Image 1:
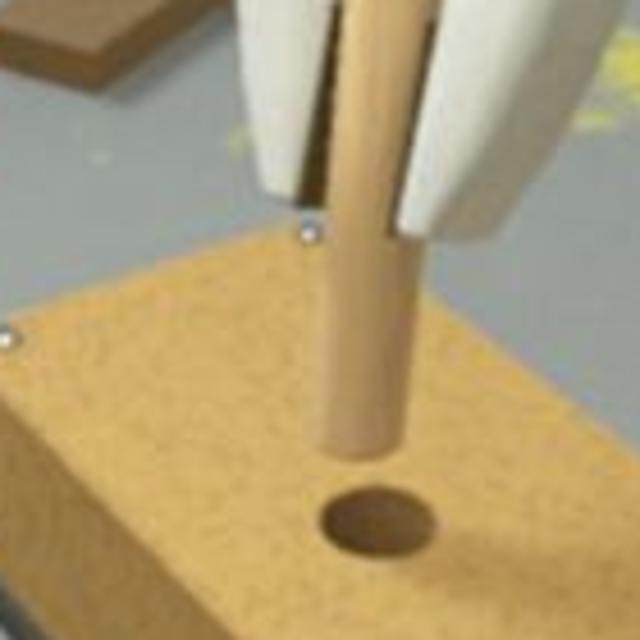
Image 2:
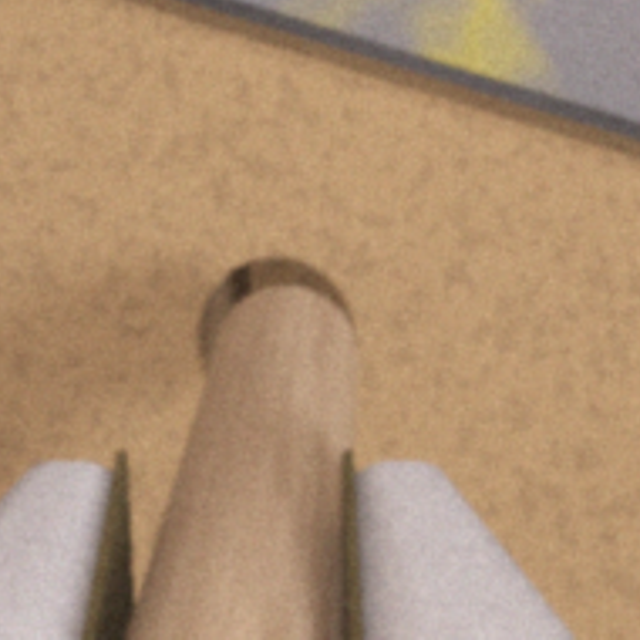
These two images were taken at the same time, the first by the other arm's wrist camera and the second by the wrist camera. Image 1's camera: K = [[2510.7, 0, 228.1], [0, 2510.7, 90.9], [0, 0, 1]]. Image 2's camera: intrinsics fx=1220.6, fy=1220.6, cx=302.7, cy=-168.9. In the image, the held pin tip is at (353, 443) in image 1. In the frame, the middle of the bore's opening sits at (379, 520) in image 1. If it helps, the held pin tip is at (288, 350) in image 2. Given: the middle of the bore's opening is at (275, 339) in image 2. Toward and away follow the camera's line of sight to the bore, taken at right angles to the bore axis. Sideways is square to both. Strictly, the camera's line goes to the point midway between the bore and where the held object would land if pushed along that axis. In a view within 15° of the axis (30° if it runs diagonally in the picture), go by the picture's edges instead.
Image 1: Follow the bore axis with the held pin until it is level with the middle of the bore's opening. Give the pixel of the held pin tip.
(351, 519)
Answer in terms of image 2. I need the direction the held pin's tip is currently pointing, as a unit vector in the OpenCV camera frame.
[0.07, -0.03, 1.00]
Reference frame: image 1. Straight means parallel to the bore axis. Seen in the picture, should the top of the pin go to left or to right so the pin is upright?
left
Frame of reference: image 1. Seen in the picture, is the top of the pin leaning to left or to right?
right
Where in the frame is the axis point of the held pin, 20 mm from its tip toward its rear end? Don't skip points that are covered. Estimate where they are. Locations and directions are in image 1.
(371, 273)
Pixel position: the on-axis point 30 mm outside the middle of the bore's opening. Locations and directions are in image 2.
(205, 467)
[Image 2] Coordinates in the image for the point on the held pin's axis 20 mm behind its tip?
(262, 498)
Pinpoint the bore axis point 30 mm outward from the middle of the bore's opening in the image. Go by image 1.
(387, 290)
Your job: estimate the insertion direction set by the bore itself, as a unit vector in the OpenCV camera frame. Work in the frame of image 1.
[0.00, 0.89, 0.46]
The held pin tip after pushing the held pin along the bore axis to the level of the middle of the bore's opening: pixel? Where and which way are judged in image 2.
(303, 317)
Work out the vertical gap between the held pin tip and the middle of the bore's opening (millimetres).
10
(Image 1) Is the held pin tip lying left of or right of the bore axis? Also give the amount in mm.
3 mm left
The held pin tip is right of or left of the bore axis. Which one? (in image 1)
Left
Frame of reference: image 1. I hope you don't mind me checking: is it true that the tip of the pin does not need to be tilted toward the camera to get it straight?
Yes
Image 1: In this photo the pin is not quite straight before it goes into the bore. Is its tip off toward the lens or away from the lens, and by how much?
Toward the lens, 9.8°
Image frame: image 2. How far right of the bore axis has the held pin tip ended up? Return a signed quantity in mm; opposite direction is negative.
1
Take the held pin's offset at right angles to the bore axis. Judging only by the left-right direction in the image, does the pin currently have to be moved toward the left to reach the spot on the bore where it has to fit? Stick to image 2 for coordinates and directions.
Yes
